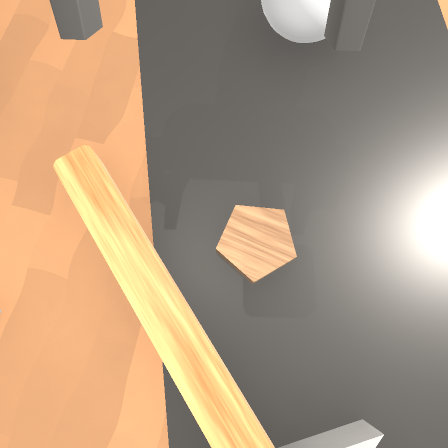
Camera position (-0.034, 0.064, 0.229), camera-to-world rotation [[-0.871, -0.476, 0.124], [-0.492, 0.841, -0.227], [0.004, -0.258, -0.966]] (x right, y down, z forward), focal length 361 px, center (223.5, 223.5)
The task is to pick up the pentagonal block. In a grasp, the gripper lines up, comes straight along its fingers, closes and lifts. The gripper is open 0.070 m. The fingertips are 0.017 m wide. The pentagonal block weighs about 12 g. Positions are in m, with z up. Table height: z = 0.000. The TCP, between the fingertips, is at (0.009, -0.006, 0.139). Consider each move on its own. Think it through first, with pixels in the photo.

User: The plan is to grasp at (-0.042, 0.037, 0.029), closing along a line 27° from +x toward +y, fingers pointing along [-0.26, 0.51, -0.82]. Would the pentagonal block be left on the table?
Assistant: Open fingertips: (196, 281) and (323, 287)
Their height above the table: 0.029 m
Way in: clear.
Between the pads: nothing. They close 0.020 m to the side of it.
Answer: Yes

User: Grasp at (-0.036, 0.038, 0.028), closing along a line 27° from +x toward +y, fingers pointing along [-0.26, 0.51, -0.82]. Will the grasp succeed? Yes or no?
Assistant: Open fingertips: (186, 278) and (313, 284)
Their height above the table: 0.028 m
Way in: clear.
Between the pads: nothing. They close 0.019 m to the side of it.
Answer: No
